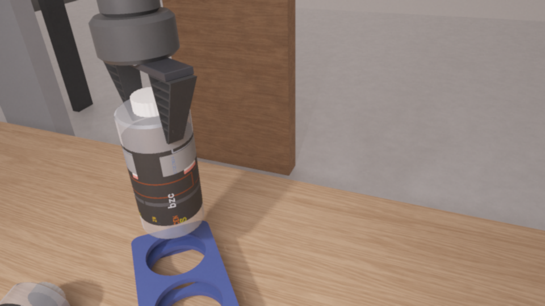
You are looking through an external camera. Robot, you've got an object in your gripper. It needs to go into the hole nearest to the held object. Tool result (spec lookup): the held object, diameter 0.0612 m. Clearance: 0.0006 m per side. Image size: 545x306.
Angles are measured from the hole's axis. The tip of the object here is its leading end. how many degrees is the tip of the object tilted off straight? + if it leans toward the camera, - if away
-3°

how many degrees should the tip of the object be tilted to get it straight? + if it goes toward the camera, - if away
+3°

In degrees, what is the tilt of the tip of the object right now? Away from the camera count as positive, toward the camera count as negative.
+3°

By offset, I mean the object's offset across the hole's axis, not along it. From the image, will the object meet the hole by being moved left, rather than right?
Yes
